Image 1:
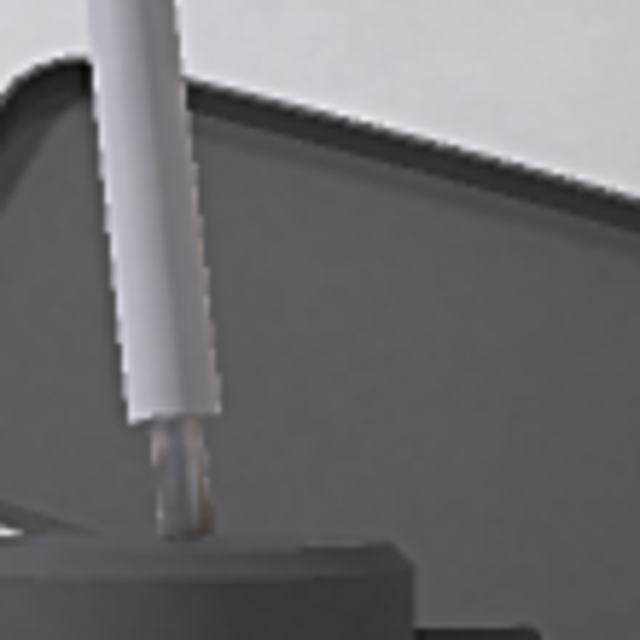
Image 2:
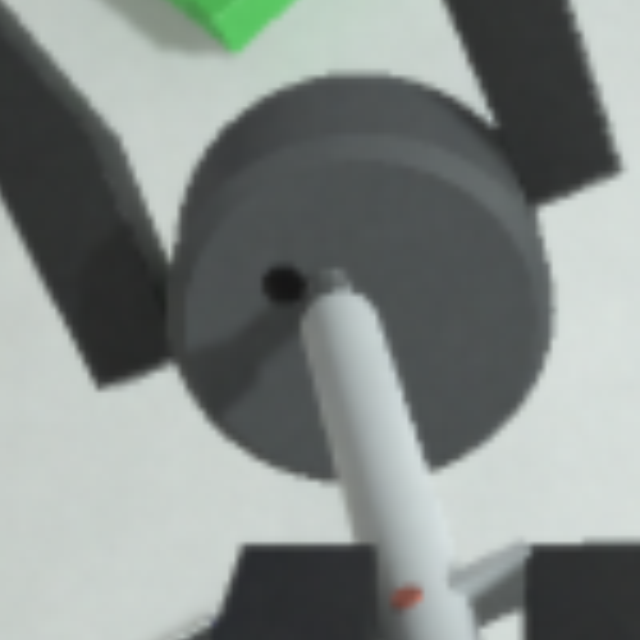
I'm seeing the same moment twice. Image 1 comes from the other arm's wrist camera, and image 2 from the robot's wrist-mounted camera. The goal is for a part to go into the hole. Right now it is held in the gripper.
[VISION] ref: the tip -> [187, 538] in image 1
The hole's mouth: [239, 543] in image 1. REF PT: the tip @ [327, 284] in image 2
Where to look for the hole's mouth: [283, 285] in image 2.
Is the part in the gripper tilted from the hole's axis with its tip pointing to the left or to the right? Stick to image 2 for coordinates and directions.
Left
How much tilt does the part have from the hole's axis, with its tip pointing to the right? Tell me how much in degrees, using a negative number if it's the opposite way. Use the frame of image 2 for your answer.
-7
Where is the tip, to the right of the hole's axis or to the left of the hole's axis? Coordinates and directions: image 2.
Right
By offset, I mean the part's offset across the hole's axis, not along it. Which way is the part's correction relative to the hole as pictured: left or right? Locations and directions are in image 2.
Left
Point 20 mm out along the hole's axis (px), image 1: [239, 242]
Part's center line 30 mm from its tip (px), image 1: [141, 100]
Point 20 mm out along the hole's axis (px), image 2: [279, 395]
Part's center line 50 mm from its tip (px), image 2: [422, 612]
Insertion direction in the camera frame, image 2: [-0.05, -0.49, 0.87]
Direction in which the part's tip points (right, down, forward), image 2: [-0.17, -0.48, 0.86]
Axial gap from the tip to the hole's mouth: 0 mm
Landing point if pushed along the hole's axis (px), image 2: [327, 283]
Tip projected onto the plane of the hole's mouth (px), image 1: [187, 542]
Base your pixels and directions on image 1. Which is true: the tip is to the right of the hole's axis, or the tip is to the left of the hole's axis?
Left
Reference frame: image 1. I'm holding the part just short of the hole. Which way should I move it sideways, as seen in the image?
Right.
